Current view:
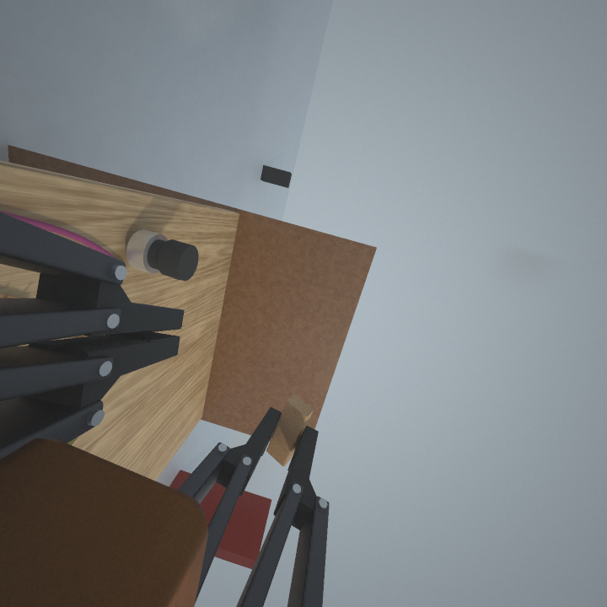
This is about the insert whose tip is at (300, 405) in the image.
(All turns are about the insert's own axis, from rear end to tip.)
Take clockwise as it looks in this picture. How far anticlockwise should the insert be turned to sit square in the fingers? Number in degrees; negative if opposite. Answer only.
17
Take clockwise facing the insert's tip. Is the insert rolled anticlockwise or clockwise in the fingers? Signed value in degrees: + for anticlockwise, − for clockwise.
-17
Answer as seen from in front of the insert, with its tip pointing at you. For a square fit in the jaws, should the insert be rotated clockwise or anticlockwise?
Anticlockwise
